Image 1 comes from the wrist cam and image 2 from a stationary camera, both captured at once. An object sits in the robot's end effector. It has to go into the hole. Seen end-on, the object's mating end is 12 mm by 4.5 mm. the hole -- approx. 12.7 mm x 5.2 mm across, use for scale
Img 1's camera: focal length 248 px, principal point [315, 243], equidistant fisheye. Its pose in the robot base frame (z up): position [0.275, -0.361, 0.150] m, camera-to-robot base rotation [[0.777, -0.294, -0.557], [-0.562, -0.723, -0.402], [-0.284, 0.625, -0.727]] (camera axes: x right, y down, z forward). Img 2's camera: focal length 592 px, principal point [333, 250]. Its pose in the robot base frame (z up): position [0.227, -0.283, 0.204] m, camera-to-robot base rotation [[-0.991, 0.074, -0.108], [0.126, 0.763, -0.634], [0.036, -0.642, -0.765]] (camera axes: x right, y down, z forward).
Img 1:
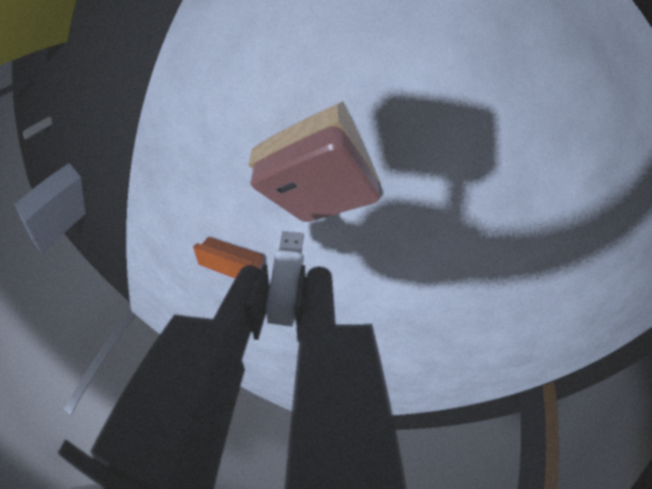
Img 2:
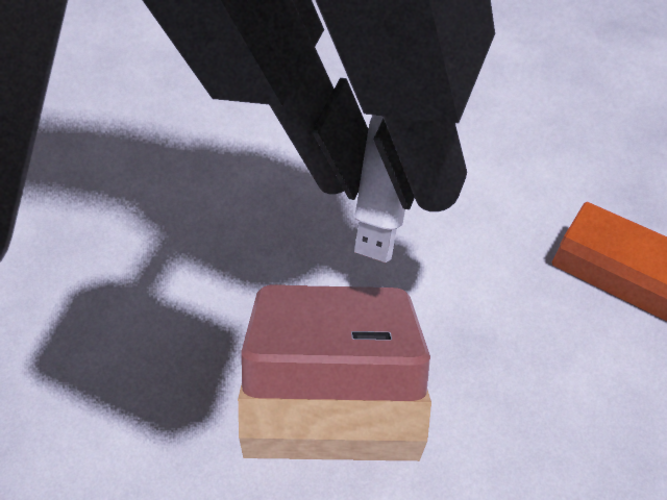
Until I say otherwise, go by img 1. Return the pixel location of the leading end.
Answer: [293, 233]
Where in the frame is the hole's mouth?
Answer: [286, 188]
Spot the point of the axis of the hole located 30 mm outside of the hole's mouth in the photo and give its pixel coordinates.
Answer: [282, 236]
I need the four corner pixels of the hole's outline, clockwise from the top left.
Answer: [275, 189], [292, 182], [298, 186], [280, 193]
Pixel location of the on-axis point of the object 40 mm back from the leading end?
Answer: [282, 307]
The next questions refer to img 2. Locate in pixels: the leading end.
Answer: [372, 256]
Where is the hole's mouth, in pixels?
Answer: [371, 335]
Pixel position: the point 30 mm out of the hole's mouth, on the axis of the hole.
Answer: [376, 251]
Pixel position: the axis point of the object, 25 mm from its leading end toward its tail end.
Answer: [384, 183]
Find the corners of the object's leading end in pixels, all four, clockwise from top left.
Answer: [353, 252], [359, 249], [391, 259], [385, 263]
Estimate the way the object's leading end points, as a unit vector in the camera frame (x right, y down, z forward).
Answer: [-0.14, 0.93, 0.35]
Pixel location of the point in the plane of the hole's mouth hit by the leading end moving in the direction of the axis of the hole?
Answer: [368, 324]
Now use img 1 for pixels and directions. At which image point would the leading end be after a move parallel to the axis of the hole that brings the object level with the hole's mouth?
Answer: [295, 194]
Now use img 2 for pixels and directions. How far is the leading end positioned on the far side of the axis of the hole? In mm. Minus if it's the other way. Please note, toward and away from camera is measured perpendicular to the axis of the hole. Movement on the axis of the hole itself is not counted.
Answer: +7.8
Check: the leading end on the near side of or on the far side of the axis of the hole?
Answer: Far side
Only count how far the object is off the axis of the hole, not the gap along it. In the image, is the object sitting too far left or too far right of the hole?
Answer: Left
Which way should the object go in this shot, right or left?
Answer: It should go right.
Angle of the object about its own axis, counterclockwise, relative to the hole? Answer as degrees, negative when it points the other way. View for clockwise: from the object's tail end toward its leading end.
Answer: -32
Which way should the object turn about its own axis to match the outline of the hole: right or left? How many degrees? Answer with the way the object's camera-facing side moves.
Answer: Right, 32 degrees
